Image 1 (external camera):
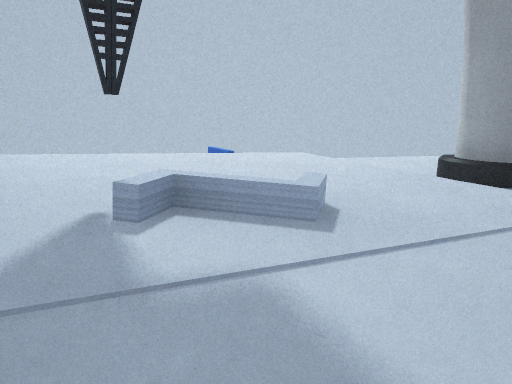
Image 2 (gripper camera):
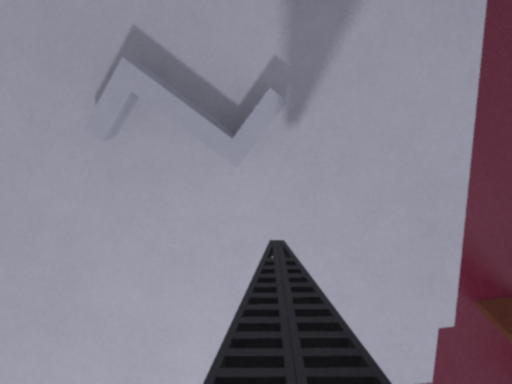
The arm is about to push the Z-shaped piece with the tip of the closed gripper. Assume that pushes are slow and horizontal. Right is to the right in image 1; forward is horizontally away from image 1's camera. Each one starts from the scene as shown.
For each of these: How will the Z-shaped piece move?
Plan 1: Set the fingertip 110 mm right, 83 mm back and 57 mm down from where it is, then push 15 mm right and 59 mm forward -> It slides, and turns counterclockwise by about 30° (seen from above).
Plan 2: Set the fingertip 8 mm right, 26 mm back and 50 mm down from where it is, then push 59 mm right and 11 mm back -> It slides along with almost no turn.
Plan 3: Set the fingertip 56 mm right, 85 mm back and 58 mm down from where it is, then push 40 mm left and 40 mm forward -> It slides, and turns clockwise by about 30° (seen from above).
